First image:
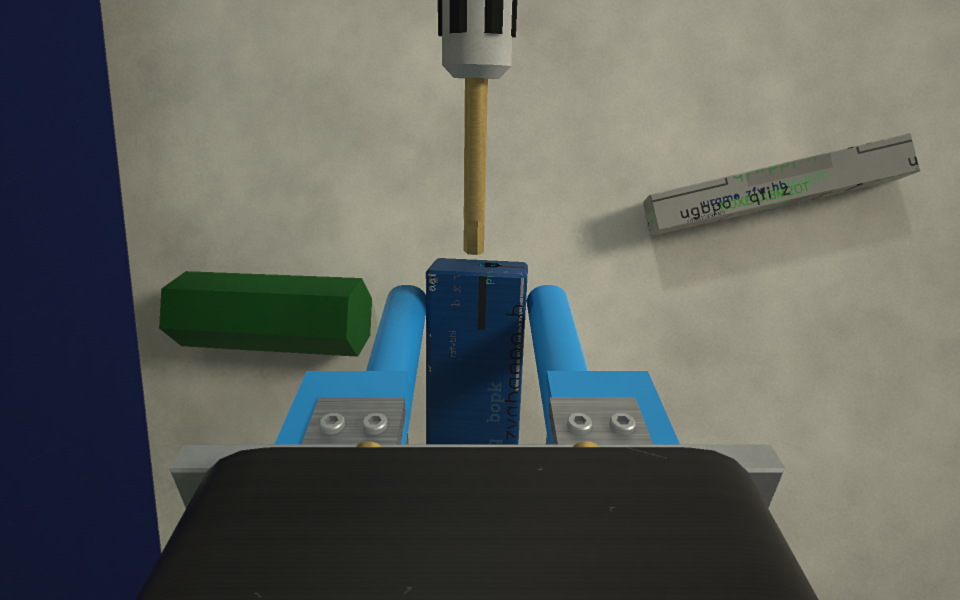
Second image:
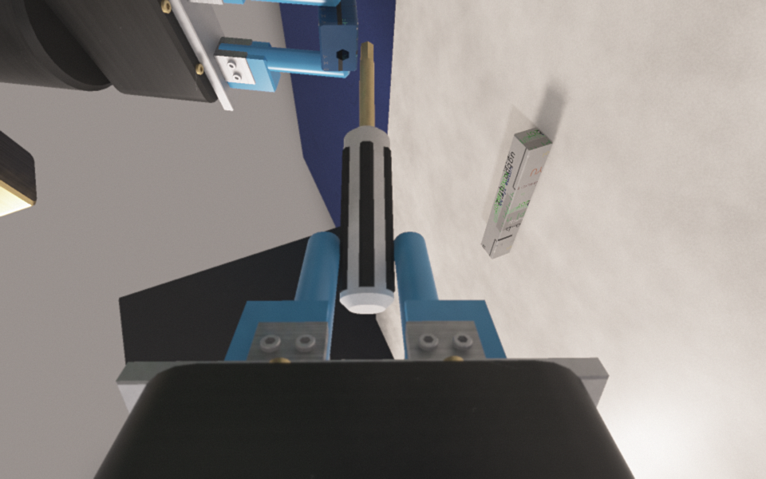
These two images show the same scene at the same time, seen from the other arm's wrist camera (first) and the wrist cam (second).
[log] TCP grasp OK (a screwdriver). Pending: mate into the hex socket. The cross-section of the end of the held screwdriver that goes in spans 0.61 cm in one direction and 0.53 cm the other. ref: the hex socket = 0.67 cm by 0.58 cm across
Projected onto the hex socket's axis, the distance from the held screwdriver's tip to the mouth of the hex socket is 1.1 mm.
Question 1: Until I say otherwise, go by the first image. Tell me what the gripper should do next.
Tilt the screwdriver's back end 4 degrees away from the camera, pivoting on its tip. Turn it 4 degrees counterclockwise, as seen from its back end. Move the screwdriver 4.8 mm right and 11.1 mm toward the camera. Then slide it straight in.
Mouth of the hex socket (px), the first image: (490, 265)
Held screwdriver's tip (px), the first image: (473, 252)
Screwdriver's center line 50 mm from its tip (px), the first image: (476, 69)
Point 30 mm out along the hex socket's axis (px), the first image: (493, 152)
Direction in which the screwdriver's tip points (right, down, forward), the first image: [-0.02, 0.93, 0.36]
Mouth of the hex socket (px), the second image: (342, 54)
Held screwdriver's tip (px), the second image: (366, 46)
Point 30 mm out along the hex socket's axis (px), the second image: (346, 107)
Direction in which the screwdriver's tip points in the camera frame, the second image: [-0.01, -0.92, 0.40]
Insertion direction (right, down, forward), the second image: [-0.09, -0.92, 0.39]
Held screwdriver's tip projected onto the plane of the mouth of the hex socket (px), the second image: (366, 44)
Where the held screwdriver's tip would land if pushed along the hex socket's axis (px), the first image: (473, 256)

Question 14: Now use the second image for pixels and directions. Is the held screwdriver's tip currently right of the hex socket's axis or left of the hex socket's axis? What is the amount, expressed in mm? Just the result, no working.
Right, 11.1 mm

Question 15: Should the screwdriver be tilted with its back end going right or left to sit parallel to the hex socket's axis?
Right

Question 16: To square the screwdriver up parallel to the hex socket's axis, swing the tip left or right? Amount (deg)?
Left, 4 degrees

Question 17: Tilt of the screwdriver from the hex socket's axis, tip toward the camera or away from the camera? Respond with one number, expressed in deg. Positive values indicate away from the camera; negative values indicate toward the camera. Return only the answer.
0

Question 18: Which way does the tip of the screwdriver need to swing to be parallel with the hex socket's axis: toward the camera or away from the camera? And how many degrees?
0 degrees
